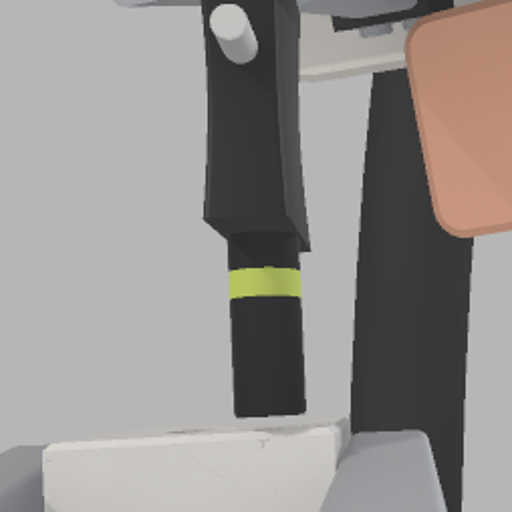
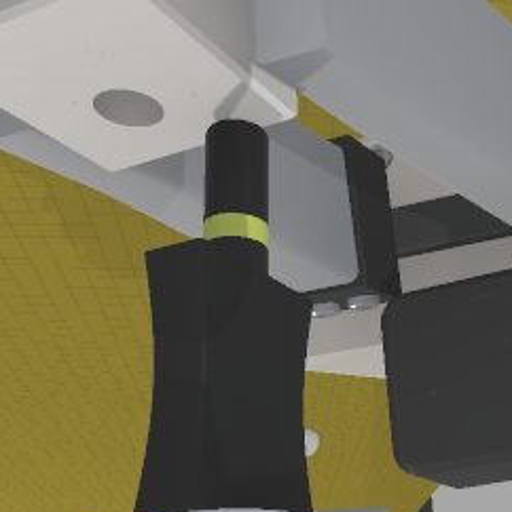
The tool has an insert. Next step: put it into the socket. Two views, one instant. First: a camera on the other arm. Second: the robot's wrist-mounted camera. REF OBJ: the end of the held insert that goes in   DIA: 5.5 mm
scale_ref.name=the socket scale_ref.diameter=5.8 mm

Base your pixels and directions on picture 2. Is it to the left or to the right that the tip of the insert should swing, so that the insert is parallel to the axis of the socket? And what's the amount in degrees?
0°
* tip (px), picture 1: (270, 415)
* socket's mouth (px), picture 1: (202, 430)
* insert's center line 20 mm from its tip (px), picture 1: (259, 160)
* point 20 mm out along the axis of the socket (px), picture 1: (191, 194)
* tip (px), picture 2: (237, 134)
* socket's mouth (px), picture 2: (128, 108)
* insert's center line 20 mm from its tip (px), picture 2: (234, 346)
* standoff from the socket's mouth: 1 mm
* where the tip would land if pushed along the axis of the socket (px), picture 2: (237, 124)
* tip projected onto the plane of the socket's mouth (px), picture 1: (271, 429)
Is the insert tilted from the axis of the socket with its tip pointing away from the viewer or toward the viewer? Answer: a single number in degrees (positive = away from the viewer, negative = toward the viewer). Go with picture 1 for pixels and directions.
0
